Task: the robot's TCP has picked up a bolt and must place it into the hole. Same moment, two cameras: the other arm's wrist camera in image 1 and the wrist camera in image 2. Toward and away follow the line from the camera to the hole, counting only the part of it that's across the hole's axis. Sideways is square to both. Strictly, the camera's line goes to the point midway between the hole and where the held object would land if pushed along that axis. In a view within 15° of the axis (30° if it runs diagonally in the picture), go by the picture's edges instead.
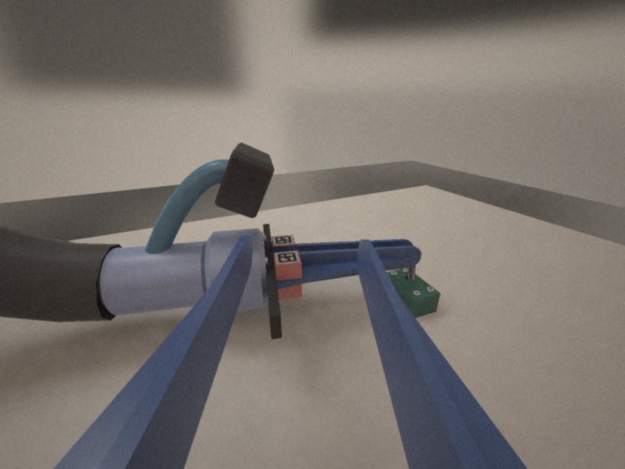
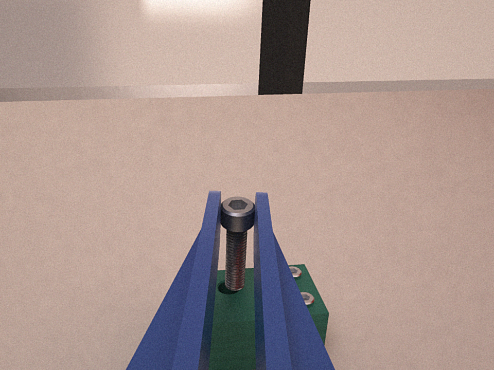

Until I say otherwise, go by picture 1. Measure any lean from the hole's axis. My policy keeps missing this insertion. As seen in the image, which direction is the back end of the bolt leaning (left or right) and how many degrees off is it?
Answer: Left, 5 degrees
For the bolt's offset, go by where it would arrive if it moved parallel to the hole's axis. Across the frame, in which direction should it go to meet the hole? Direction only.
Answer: left
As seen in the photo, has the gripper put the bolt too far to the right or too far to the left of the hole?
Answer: It has put it too far to the right.
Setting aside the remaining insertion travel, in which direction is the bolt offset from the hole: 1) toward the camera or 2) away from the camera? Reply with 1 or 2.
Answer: 1
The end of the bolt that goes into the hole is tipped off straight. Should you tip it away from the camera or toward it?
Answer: toward
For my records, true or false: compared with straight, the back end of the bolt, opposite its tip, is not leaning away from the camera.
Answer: True
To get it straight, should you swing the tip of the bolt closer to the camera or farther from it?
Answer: closer
